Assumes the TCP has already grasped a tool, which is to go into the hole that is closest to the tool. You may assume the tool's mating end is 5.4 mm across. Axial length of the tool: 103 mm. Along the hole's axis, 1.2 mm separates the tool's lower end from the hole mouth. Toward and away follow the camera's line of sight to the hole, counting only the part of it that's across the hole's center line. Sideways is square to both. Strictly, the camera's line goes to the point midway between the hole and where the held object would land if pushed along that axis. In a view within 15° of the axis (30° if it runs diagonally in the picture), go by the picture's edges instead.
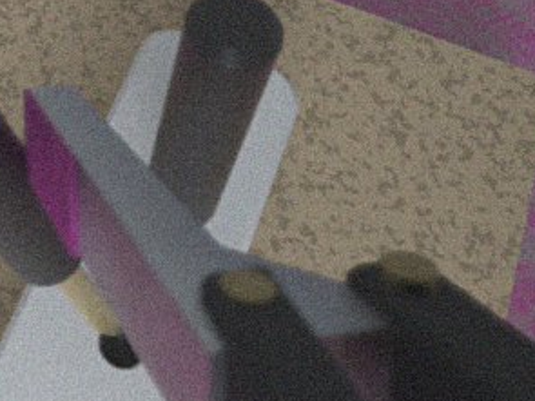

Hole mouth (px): [121, 343]
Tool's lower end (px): [115, 333]
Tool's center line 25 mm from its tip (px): [75, 282]
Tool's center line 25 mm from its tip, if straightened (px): [126, 290]
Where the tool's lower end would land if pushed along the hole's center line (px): [114, 335]
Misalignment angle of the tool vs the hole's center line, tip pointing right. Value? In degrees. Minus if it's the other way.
19
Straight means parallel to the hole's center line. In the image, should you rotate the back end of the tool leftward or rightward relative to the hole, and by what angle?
Rightward, 19°
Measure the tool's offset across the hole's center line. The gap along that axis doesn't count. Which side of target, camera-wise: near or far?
Far.
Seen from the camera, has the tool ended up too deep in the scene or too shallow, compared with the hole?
Too deep
